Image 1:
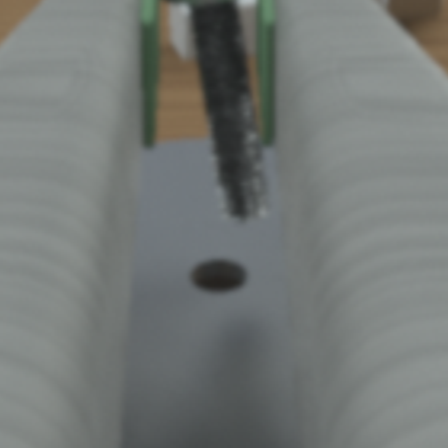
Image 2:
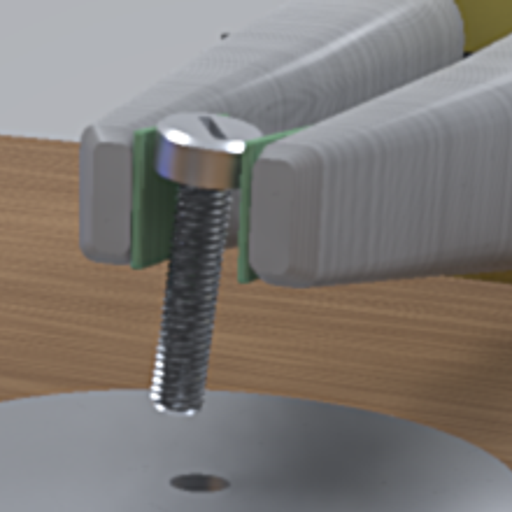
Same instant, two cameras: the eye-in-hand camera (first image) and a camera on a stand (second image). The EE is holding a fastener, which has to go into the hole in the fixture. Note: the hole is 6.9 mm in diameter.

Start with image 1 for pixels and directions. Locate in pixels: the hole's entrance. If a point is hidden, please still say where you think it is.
(218, 275)

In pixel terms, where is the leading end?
(246, 211)

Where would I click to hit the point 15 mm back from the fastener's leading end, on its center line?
(226, 88)

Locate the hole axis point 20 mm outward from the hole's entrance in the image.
(218, 122)

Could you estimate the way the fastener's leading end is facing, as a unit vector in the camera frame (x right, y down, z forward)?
[0.15, 0.96, 0.22]

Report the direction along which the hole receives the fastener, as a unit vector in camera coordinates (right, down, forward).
[0.00, 0.94, 0.33]

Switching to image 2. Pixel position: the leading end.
(176, 405)

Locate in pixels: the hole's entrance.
(199, 483)

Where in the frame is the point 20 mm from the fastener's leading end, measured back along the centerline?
(198, 234)

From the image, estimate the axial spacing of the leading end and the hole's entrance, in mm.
8.6

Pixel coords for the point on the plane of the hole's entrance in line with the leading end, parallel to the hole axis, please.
(174, 478)

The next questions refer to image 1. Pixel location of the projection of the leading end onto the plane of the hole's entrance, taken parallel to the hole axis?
(245, 275)

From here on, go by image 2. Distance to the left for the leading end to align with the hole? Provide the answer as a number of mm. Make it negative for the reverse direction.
-2.9

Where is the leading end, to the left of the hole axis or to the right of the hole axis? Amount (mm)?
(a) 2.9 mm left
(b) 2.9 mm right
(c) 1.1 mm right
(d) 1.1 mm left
a

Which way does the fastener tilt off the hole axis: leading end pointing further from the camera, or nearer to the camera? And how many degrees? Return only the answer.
9.4° further

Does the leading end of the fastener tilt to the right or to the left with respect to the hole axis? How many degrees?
5.1° left

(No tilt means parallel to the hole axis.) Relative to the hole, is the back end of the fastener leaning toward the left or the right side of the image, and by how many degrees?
Toward the right side, 5.1 degrees

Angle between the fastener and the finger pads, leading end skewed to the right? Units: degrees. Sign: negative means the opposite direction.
-8.5
